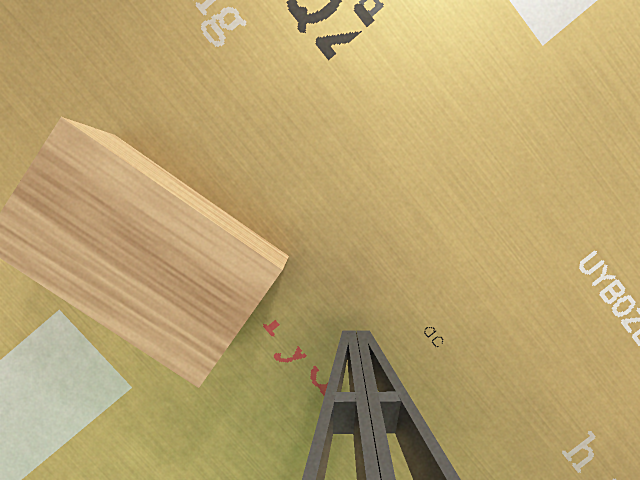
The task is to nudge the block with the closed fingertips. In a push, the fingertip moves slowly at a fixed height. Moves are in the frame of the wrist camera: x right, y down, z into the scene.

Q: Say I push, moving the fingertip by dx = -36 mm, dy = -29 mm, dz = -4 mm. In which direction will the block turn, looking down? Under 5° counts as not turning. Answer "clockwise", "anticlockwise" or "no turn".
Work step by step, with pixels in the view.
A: The push goes from (355, 337) to (200, 214).
In the view, it goes mostly left.
The center of mass is at (153, 251).
The push's line passes above the center of mass.
Pushing left, above the center of mass, turns it counterclockwise.
Answer: anticlockwise
